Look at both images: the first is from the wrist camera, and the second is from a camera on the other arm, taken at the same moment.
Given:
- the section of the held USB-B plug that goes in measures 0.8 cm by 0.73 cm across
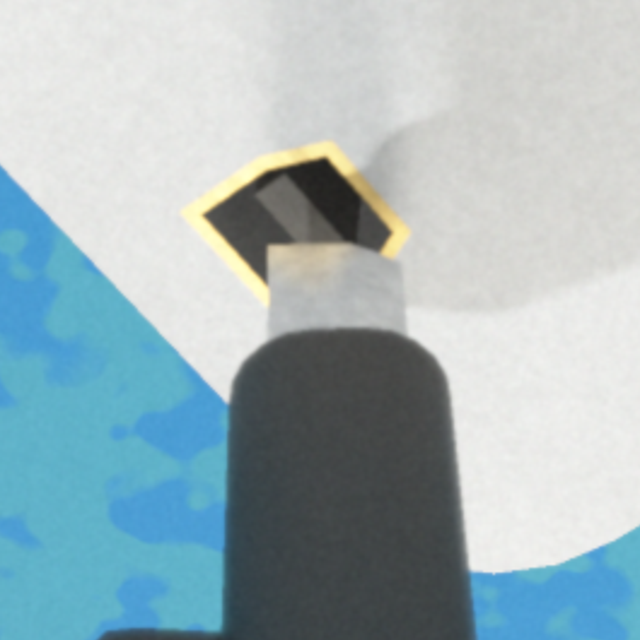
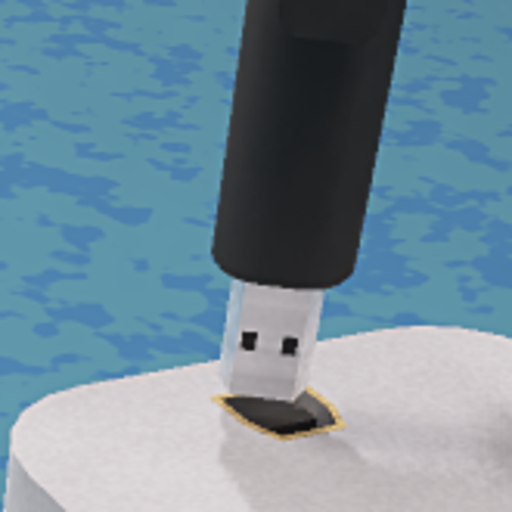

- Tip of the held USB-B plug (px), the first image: (336, 304)
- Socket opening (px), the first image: (304, 231)
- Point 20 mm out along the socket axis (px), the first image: (278, 423)
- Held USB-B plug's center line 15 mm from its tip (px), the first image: (341, 455)
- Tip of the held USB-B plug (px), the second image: (262, 378)
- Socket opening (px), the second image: (283, 411)
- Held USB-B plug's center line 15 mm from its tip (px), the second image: (287, 226)
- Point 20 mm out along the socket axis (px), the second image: (322, 204)
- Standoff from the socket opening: 0.0039 m
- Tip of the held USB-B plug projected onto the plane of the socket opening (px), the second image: (255, 416)
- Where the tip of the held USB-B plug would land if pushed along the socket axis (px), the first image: (339, 270)

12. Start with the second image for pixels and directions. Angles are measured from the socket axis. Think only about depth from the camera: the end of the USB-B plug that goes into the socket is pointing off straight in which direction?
Away from the camera

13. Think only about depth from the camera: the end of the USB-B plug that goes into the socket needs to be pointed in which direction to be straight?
Toward the camera

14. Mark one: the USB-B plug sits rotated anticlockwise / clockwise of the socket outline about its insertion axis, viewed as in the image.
clockwise

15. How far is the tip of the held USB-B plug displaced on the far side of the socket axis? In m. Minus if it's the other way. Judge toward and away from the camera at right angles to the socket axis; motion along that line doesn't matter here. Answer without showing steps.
-0.0020

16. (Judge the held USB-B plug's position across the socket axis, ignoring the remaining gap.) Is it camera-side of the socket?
Yes.

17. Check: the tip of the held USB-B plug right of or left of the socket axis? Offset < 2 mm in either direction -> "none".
Left
